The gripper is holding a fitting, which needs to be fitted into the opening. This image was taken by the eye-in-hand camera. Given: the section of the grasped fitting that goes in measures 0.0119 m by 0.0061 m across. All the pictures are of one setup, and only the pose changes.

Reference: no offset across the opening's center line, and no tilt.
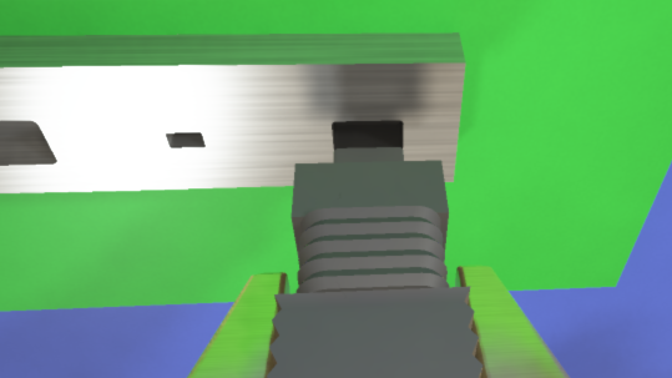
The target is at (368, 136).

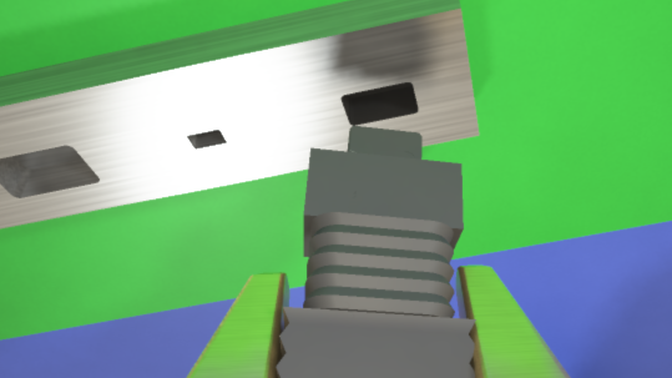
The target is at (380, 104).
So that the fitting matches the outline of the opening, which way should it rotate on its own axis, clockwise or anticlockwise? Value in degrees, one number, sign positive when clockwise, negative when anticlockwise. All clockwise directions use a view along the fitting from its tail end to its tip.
-19
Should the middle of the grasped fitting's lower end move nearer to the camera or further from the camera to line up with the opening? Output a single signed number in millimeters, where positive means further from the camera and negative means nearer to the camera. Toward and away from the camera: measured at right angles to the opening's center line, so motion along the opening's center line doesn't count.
0.4
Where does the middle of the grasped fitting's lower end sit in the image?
(384, 139)
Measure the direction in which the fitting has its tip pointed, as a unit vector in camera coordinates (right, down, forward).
[0.01, -0.89, 0.45]
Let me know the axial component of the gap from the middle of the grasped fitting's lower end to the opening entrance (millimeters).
9.8 mm

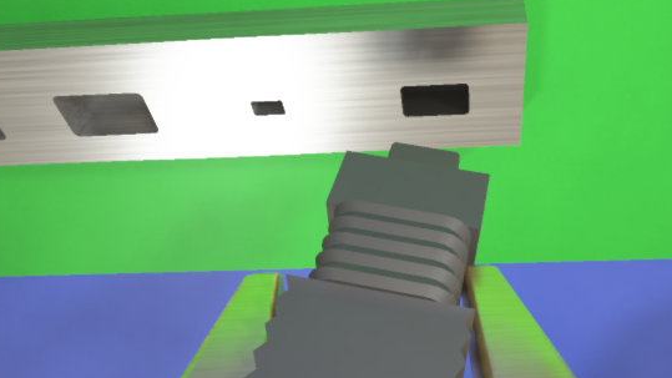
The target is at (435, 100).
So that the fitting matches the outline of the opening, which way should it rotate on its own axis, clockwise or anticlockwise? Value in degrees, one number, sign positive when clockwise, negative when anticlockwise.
-6
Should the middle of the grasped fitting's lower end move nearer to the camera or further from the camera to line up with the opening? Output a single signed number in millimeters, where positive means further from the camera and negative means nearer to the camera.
-0.7
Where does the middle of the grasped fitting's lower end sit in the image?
(425, 159)
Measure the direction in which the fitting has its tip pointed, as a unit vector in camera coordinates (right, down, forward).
[0.19, -0.76, 0.62]
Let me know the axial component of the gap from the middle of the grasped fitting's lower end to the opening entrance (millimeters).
15.9 mm

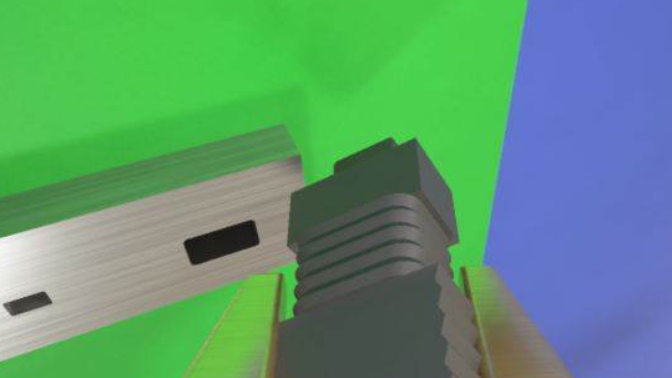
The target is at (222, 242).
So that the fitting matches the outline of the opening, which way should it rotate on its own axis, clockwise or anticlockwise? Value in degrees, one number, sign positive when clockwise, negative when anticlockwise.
29
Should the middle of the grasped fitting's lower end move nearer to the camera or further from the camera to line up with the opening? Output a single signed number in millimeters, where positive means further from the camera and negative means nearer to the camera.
6.9
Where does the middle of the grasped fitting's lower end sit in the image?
(371, 160)
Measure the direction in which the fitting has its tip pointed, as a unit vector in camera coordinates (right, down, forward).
[-0.08, -0.76, 0.64]
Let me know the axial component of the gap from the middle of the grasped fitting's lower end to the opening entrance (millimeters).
4.4 mm

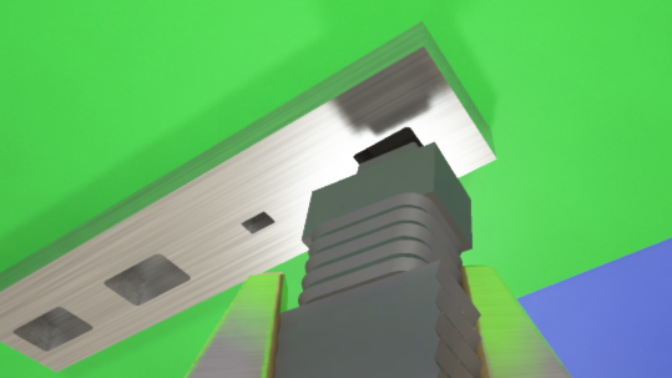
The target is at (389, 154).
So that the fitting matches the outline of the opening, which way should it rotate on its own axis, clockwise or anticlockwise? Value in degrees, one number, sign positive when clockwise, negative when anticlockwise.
-3
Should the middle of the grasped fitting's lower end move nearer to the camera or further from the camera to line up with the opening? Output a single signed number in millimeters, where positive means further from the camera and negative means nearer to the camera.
2.7
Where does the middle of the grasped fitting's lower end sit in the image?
(394, 164)
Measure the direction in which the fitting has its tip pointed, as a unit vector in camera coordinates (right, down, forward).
[0.03, -0.73, 0.68]
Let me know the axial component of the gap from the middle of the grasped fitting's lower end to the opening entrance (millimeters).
6.9 mm

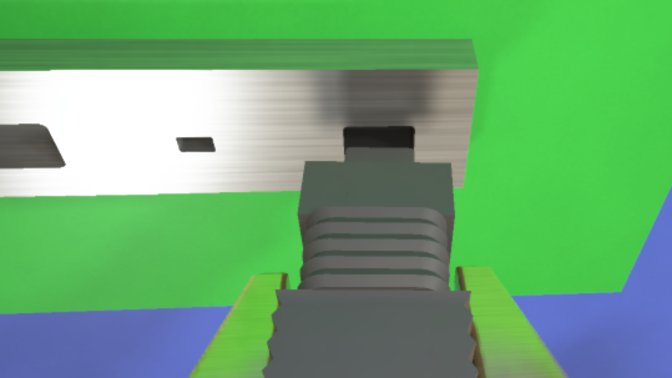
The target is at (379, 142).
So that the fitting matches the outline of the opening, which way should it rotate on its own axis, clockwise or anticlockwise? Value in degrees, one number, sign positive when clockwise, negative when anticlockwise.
0
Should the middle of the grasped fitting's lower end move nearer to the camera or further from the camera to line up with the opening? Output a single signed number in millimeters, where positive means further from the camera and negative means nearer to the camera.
0.3
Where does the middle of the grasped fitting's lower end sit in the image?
(380, 160)
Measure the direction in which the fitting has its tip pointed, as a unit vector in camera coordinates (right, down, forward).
[-0.02, -0.76, 0.65]
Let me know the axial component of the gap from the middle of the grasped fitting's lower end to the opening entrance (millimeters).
5.3 mm

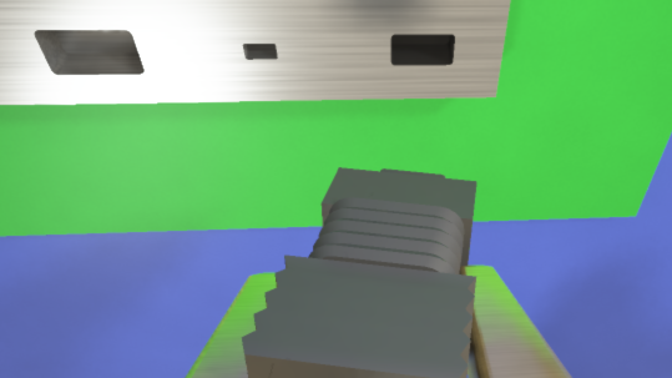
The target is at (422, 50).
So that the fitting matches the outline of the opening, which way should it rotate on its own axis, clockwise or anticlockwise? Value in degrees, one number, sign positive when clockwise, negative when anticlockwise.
0
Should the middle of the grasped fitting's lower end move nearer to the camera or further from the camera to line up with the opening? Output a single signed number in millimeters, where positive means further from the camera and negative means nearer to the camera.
-8.4
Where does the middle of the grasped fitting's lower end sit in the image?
(412, 185)
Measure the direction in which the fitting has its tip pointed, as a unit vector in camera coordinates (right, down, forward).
[0.13, -0.58, 0.80]
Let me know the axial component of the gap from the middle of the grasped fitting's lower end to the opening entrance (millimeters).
30.1 mm

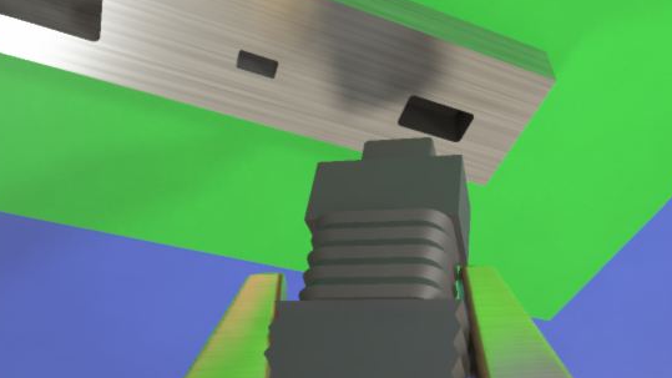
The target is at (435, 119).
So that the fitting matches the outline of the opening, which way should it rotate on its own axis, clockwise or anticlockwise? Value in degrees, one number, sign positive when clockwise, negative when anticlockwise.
33
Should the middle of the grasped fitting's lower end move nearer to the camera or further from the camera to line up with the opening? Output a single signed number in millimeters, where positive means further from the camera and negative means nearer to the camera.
1.2
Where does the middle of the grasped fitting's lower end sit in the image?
(401, 151)
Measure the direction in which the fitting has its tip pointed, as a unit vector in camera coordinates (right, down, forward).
[0.08, -0.82, 0.56]
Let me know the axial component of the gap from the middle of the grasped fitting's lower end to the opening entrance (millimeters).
8.8 mm
